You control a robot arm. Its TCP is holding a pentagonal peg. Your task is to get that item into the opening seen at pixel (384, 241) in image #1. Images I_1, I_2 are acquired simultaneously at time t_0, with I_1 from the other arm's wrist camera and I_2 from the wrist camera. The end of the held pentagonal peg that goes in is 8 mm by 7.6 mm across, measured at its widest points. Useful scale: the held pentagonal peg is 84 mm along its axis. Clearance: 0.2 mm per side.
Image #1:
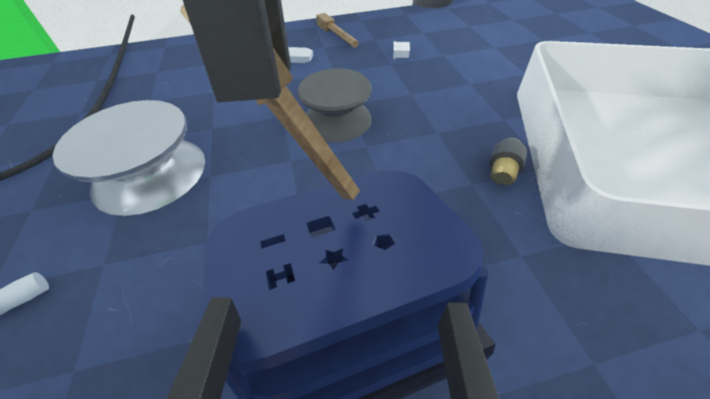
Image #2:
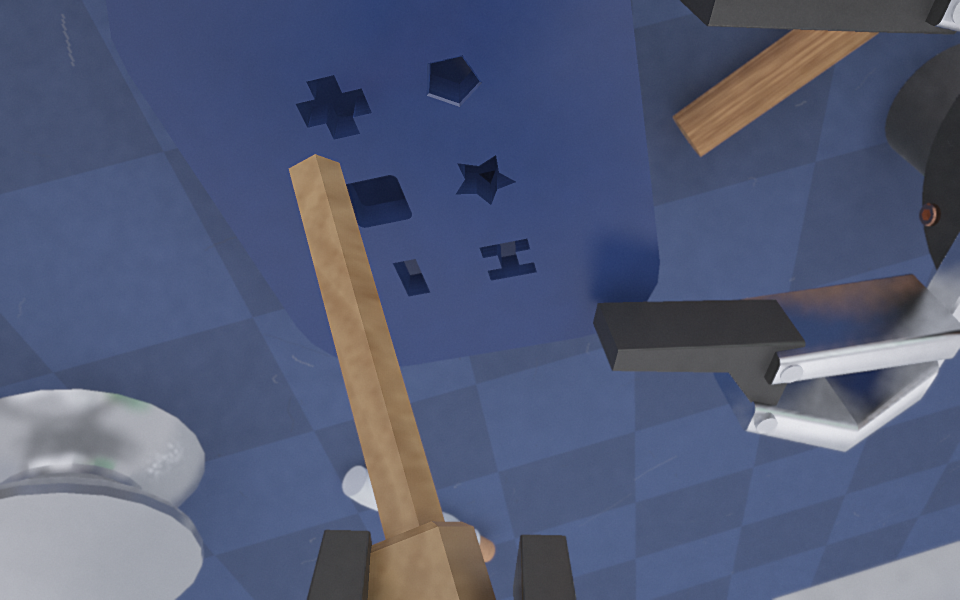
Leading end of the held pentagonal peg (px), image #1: (350, 192)
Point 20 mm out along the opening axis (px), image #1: (380, 199)
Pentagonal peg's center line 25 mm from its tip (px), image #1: (323, 156)
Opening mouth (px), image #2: (451, 81)
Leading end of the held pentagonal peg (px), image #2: (314, 170)
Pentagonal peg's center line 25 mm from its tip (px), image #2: (352, 309)
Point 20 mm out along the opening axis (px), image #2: (449, 159)
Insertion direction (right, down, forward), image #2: [-0.01, -0.73, 0.68]
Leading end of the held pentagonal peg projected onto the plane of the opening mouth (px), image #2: (322, 135)
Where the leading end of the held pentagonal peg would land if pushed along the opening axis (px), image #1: (353, 210)
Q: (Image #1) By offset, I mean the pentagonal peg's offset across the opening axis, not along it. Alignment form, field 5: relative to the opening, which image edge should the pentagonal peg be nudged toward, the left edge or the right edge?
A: Right edge
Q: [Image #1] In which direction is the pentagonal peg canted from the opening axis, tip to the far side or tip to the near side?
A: Far side
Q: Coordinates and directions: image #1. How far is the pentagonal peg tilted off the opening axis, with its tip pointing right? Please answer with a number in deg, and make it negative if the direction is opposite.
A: 17
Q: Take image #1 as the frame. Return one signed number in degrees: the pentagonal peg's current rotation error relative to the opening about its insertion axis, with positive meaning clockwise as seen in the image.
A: -11
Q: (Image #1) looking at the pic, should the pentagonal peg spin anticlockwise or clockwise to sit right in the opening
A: clockwise
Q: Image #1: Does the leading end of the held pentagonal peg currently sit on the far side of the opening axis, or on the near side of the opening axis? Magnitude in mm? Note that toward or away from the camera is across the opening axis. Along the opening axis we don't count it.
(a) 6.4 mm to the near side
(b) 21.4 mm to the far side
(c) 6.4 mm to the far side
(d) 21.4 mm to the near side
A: b
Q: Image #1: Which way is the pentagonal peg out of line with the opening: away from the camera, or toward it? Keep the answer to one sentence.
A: It is out of line away from the camera.
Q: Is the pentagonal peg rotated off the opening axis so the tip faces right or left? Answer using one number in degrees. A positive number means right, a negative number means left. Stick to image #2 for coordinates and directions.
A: -21
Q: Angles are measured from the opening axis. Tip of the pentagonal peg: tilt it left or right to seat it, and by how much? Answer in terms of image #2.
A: Right by 21°
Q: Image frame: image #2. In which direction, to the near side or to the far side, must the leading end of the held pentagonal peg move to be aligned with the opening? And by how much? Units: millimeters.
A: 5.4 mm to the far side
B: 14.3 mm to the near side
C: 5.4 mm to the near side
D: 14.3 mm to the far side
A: B
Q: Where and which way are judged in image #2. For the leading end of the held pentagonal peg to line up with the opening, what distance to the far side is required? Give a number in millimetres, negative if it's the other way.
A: -14.3
